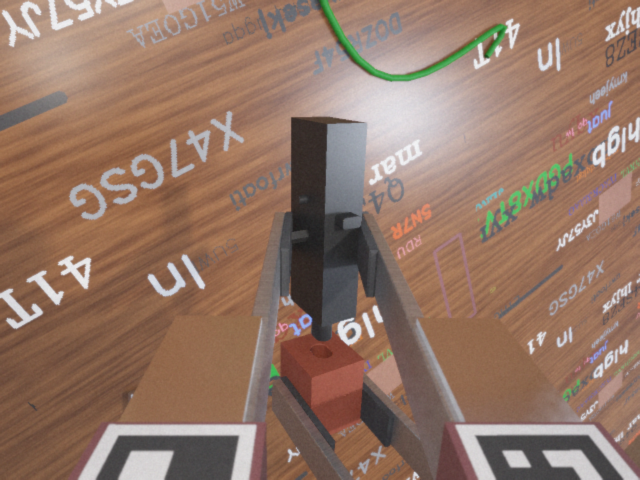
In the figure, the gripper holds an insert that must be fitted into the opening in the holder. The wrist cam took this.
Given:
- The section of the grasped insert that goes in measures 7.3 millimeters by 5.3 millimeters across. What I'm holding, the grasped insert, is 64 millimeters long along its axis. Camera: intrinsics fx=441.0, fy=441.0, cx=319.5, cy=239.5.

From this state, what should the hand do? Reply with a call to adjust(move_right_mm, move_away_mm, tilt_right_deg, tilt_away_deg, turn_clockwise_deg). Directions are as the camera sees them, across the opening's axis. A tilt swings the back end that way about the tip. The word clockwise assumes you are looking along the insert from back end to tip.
adjust(0.1, 0.0, 0, 0, 0)

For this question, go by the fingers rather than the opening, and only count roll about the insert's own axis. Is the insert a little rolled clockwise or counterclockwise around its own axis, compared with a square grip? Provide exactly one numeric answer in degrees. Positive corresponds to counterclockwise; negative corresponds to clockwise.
29

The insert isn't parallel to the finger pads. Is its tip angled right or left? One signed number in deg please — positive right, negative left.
0

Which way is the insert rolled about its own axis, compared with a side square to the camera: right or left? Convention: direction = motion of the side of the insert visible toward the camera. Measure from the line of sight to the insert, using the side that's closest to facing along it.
right

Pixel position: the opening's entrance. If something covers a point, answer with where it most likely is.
(321, 350)

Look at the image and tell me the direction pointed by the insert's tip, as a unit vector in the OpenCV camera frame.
[-0.02, 0.94, 0.34]

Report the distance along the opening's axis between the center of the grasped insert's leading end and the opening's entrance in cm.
0.55 cm

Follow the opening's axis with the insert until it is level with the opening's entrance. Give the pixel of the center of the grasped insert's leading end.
(320, 350)

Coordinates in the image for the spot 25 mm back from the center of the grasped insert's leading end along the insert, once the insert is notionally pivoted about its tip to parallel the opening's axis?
(324, 260)
